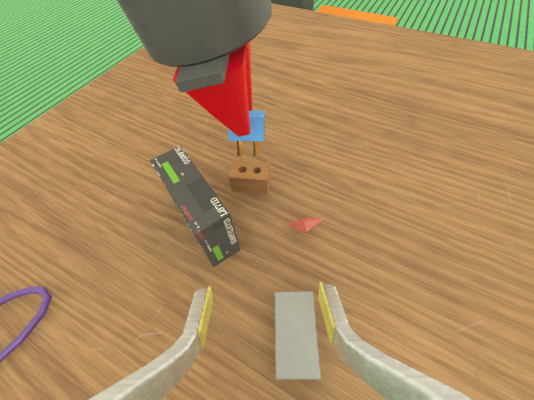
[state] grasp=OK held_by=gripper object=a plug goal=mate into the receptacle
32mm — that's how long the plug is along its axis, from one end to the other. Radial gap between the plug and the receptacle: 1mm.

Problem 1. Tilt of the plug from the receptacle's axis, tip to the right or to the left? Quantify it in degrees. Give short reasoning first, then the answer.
Tip at [247, 154]
10 mm back along its center line: [247, 143]
If it were straight, that would be at [246, 145]
The difference has a component of 1.2 px to the right
At about 1.35 px/mm, that's 1.2 / 1.35 = 0.9 mm
Its upper end leans asin(0.9 / 10) = 5° that way, so its tip points to the left
Answer: Left, 5 degrees
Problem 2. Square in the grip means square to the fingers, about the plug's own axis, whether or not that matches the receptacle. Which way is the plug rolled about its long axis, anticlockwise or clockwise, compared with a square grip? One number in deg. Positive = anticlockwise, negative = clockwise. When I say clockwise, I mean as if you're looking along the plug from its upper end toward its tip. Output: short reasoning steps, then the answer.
Across its tip, its midline runs from [237, 154] to [258, 155]
Square in the fingers, that would run from [237, 154] to [258, 155]
So it's rolled about 0°
Answer: 0
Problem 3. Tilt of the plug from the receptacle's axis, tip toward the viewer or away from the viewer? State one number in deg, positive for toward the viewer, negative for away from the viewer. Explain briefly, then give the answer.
If it were straight, the plug would be seen about 44° from end-on
It's seen about 61° from end-on
Its upper end leans 61 - 44 = 17° away from the viewer, so its tip points toward the viewer
Answer: 17
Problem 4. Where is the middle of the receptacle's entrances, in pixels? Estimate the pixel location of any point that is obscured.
[249, 169]
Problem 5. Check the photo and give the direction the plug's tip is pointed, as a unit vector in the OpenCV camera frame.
[0.00, 0.79, 0.62]
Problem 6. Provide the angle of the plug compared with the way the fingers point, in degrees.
22 degrees
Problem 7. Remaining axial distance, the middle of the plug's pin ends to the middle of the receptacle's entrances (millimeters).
17.2 mm
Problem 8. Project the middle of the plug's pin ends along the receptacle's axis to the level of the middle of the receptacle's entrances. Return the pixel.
[250, 169]
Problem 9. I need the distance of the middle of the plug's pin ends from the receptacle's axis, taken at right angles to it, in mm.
0.3 mm
